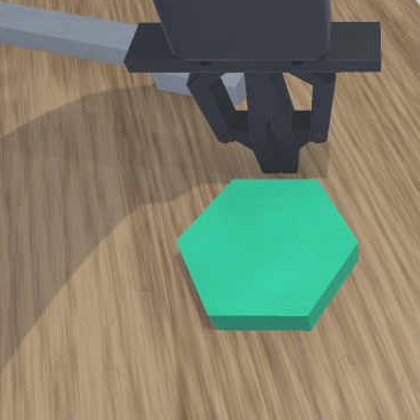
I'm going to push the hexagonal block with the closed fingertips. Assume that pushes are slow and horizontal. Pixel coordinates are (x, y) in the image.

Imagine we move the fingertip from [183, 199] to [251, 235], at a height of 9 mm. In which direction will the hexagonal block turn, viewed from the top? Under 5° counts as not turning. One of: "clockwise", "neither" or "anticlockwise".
neither
